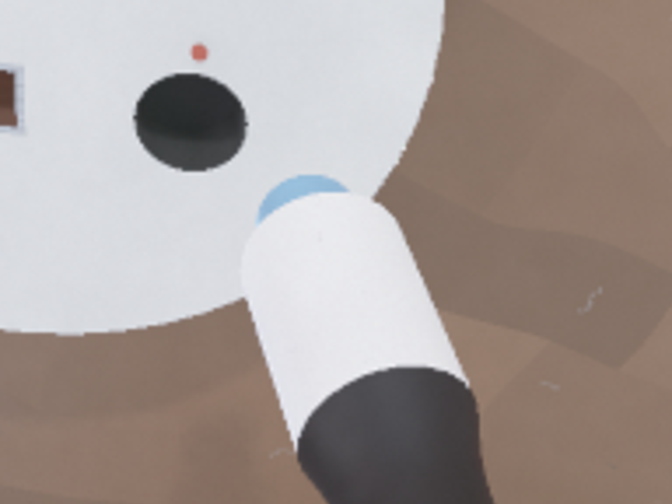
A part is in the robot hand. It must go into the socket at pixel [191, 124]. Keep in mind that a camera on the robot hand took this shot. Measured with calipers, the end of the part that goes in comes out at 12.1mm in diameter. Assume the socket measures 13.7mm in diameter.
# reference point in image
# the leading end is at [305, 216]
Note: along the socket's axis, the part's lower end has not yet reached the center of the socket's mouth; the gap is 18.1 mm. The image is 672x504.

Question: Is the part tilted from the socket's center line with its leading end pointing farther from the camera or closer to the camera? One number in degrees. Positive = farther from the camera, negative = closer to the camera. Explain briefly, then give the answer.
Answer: Leading end at [305, 216]
30 mm back along its center line: [375, 398]
If it were straight, that would be at [342, 403]
The difference has a component of 0.7 px farther from the camera
At about 6.6 px/mm, that's 0.7 / 6.6 = 0.1 mm
Its back end leans asin(0.1 / 30) = 0° that way
So: 0
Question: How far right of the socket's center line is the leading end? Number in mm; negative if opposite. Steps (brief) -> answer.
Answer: Leading end at [305, 216], socket at [191, 124]
Gap along the axis ≈ 18.1 mm
Pushed straight in, it lands at [287, 122]
Its miss has a component of 95.1 px right
Scale that way ≈ 8.11 px/mm
Offset = 95.1 / 8.11 = 11.7 mm
So: 11.7
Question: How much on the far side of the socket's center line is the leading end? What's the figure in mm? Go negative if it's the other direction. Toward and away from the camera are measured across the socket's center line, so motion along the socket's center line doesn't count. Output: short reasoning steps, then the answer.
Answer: Leading end at [305, 216], socket at [191, 124]
Gap along the axis ≈ 18.1 mm
Pushed straight in, it lands at [287, 122]
Its miss has a component of 8.0 px farther from the camera
Scale that way ≈ 7.22 px/mm
Offset = 8.0 / 7.22 = 1.1 mm
So: 1.1
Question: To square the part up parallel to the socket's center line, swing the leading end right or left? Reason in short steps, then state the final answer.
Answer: Leading end at [305, 216]
30 mm back along its center line: [375, 398]
If it were straight, that would be at [342, 403]
The difference has a component of 32.8 px right
At about 9.52 px/mm, that's 32.8 / 9.52 = 3.4 mm
Its back end leans asin(3.4 / 30) = 7° that way, so its leading end points left
So: right
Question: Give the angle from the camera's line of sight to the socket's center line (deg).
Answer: 34
